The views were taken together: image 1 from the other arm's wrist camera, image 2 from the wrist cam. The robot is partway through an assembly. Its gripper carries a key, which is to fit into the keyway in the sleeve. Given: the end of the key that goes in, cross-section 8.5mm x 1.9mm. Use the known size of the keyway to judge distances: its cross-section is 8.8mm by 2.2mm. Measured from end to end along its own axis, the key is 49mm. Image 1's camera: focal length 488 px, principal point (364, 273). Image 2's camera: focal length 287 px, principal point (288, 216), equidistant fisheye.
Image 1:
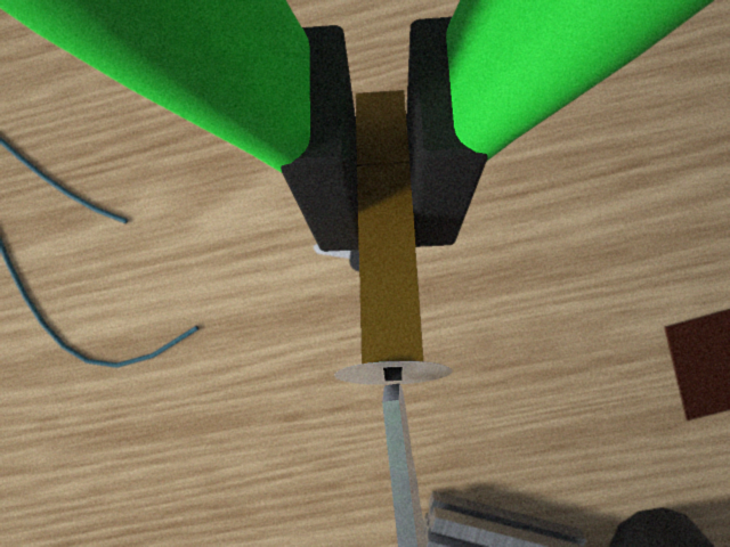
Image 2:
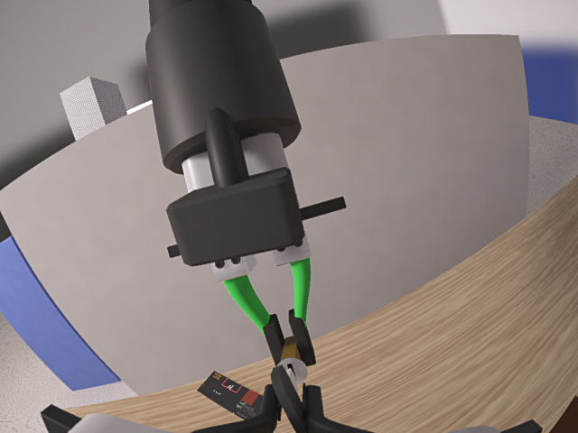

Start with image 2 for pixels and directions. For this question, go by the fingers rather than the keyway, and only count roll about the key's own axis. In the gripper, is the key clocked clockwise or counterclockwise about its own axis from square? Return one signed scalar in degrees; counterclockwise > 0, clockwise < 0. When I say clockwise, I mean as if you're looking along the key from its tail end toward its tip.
26
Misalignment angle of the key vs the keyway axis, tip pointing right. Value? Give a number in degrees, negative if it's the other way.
-1
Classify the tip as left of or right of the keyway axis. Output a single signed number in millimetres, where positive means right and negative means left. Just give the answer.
0.4
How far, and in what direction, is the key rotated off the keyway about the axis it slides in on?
9 degrees counterclockwise
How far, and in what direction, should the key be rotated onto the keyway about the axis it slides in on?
9 degrees clockwise
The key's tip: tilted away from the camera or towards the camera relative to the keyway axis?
Away
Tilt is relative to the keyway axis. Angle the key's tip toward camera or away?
toward
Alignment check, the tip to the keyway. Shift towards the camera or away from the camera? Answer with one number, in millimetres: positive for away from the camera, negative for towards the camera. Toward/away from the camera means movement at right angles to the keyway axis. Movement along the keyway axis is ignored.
-1.2
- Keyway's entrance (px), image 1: (393, 374)
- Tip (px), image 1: (393, 387)
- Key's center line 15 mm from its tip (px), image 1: (410, 521)
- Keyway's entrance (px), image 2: (291, 371)
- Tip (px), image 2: (292, 375)
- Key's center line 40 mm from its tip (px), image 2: (290, 402)
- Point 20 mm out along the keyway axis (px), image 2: (289, 391)
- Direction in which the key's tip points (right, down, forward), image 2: [0.02, 0.31, 0.95]
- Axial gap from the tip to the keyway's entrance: 1.5 mm
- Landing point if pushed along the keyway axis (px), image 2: (292, 374)
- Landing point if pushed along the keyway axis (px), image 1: (393, 375)
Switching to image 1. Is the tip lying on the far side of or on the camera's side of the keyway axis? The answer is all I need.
Far side
